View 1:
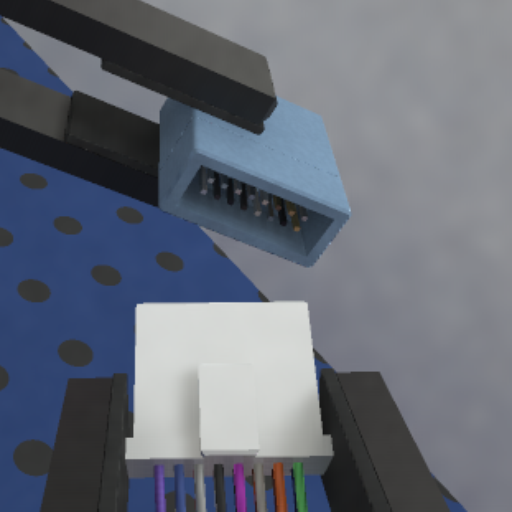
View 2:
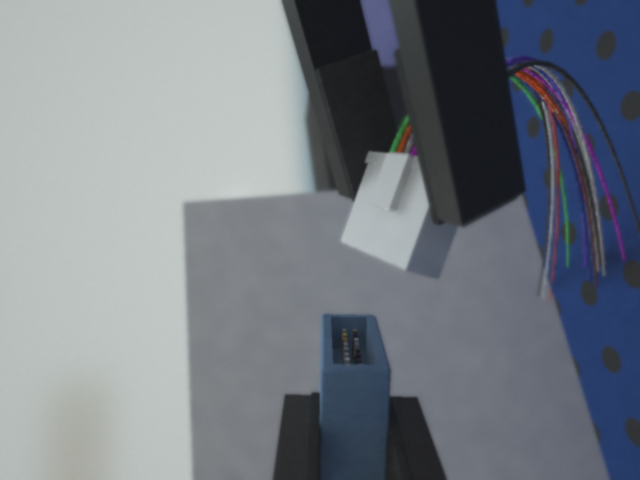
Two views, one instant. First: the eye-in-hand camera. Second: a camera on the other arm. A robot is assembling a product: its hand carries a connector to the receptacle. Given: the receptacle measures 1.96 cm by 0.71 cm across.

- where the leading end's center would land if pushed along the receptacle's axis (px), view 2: [380, 347]
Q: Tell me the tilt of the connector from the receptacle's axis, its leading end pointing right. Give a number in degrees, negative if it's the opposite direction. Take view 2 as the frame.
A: -17
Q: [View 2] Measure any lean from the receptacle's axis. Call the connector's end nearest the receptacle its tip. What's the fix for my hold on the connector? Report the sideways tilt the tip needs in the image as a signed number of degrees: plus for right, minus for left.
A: 17°
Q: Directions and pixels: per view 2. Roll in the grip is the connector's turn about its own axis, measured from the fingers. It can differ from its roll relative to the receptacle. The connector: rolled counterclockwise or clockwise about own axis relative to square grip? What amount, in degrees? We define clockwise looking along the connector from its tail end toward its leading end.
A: 0°
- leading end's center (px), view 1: [220, 313]
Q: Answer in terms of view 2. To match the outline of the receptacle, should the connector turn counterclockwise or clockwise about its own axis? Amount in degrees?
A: 27° clockwise
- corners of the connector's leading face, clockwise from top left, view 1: [136, 302], [307, 300], [300, 324], [138, 326]
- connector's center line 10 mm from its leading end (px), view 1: [224, 402]
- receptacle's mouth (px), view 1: [255, 212]
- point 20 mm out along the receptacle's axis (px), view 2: [355, 225]
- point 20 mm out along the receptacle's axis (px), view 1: [273, 329]
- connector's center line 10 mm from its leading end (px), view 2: [406, 201]
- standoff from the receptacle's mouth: 15.2 mm
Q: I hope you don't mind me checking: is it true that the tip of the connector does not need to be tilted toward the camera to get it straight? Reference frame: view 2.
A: Yes
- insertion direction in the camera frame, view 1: [-0.02, -0.51, 0.86]
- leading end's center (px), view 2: [385, 259]
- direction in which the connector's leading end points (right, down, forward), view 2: [-0.33, 0.94, 0.04]
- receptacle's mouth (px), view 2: [352, 338]
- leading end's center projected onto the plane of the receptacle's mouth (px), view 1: [214, 227]
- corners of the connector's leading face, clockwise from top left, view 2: [340, 241], [369, 251], [438, 281], [405, 270]
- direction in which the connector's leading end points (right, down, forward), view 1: [-0.02, -0.78, 0.62]
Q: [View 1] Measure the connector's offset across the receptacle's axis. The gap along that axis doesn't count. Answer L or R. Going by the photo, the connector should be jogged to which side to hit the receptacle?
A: R
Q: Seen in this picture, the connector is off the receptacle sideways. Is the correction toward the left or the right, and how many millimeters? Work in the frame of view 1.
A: Toward the right, 5.6 mm
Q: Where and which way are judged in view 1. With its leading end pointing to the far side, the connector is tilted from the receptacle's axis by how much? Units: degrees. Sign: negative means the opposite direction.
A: -21
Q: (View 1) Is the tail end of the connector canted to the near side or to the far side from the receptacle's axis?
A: far side
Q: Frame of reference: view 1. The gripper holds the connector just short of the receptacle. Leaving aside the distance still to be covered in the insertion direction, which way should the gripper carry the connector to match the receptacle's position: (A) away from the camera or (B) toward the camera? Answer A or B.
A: B
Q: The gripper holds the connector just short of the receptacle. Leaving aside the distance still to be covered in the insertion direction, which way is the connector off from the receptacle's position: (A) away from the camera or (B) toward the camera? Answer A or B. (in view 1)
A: A
